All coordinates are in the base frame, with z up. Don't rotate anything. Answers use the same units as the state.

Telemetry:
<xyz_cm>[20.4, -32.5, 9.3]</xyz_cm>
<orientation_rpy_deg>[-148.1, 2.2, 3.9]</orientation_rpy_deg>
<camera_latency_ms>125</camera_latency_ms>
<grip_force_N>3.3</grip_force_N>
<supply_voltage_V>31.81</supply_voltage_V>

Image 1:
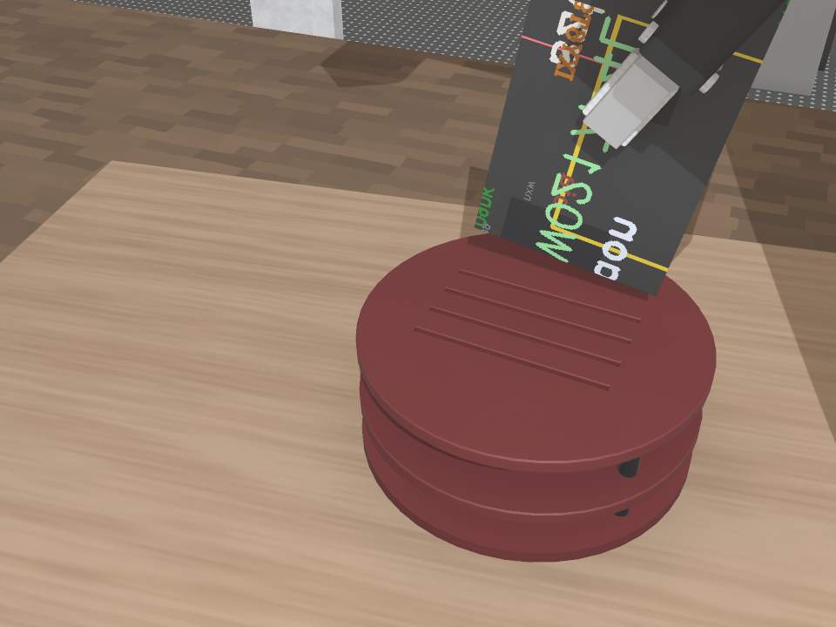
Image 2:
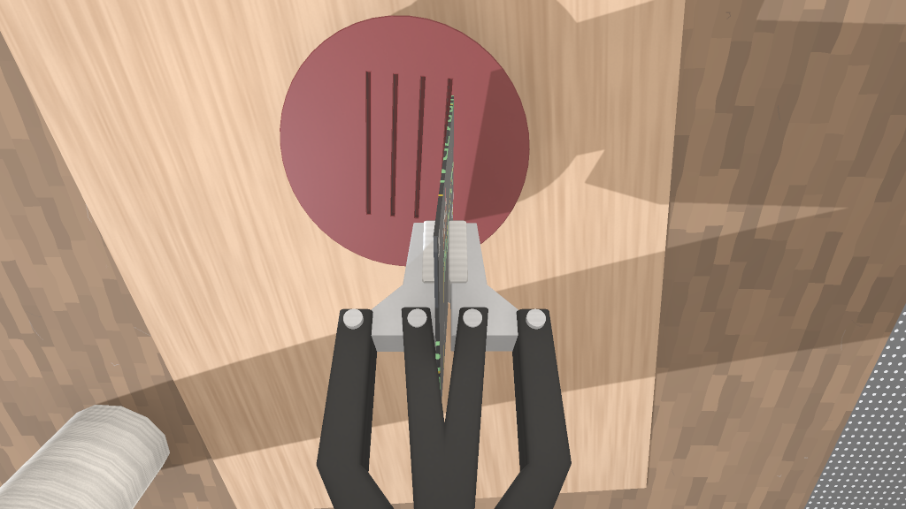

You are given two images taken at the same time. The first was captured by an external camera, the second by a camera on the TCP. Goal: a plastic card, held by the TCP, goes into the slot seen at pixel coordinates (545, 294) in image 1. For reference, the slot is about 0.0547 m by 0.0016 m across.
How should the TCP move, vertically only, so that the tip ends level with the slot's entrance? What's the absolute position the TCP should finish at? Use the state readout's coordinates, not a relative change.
[20.4, -32.5, 8.2]
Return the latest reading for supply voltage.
31.81 V
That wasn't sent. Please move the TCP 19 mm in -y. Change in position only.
[0.0, -1.9, 0.0]
